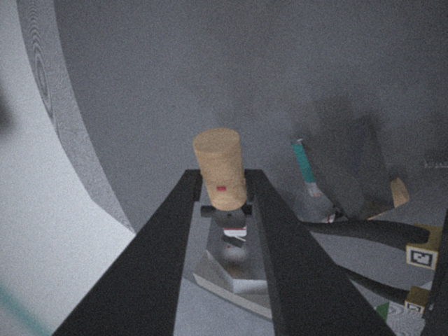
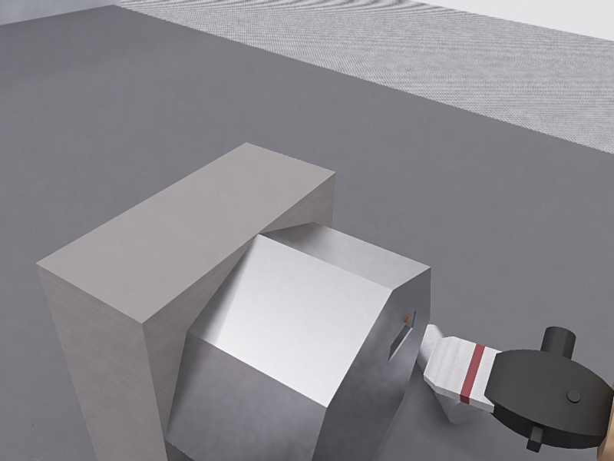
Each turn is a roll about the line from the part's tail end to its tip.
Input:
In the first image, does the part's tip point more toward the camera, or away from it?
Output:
away
